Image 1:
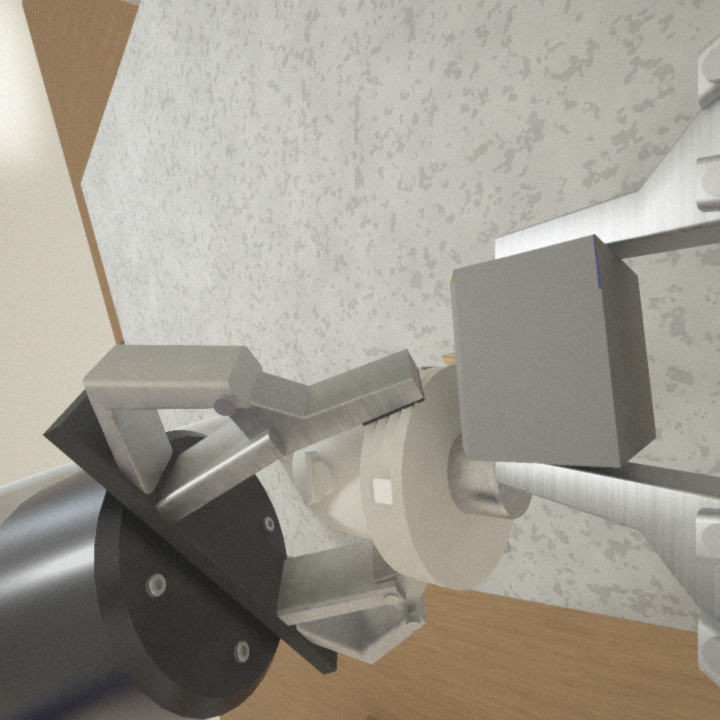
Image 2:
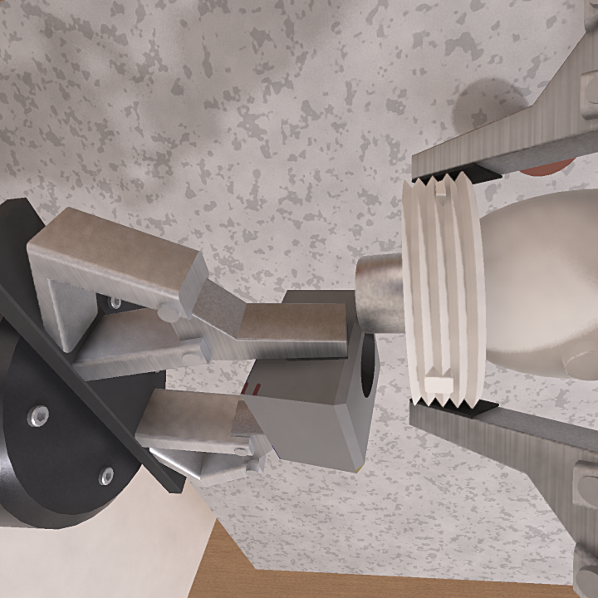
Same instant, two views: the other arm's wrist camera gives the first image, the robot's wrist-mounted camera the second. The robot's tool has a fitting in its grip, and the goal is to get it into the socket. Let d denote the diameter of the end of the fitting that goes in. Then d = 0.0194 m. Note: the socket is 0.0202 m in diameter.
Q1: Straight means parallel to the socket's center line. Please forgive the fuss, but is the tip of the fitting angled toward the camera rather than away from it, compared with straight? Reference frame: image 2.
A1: Yes

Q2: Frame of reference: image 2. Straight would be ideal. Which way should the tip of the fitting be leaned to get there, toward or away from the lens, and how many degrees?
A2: Away from the lens, 2°

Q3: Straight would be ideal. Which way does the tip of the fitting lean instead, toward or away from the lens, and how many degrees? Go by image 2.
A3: Toward the lens, 2°

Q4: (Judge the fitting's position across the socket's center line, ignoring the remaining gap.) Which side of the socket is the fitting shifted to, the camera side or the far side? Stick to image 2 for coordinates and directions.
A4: The camera side, 14.2 mm.

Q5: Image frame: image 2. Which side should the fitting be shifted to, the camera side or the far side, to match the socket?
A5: The far side, 14.2 mm.

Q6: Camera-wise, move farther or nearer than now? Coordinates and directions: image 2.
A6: Farther

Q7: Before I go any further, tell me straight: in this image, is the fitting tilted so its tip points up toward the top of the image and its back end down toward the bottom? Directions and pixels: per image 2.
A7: No

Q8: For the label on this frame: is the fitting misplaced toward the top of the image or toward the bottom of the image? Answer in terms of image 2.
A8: Top
